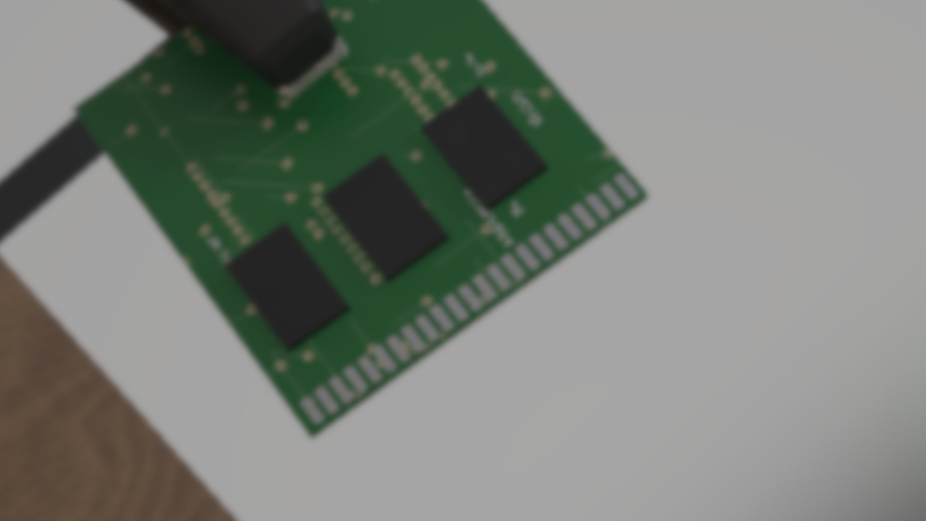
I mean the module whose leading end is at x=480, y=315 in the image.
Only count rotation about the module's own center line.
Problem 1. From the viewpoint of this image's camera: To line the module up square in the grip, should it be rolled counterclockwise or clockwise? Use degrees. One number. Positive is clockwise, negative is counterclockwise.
-7
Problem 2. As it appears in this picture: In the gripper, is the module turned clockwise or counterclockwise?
clockwise
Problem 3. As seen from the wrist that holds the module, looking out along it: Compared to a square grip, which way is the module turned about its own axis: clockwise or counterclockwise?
counterclockwise
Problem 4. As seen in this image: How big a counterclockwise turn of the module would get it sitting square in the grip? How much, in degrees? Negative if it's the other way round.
7
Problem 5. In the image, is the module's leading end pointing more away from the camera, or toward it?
toward
